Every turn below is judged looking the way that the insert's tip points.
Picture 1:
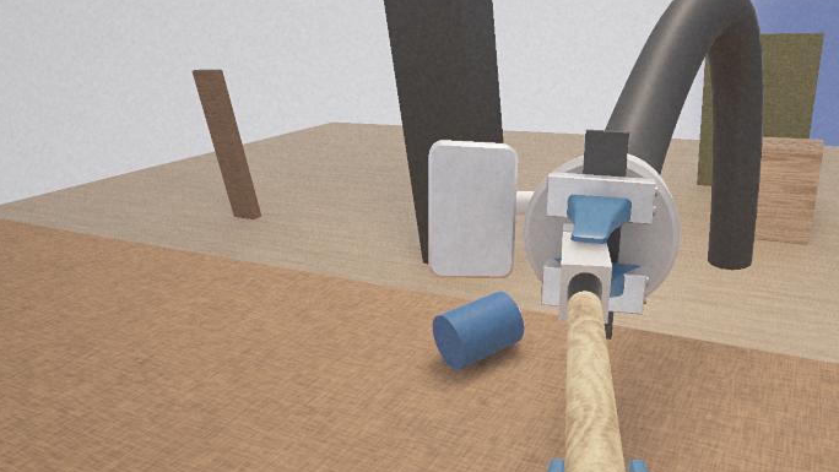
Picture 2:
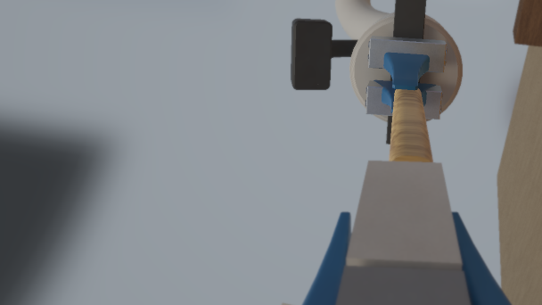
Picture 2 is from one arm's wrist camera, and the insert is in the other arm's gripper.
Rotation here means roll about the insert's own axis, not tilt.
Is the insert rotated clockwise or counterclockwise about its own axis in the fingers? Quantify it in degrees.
0 degrees
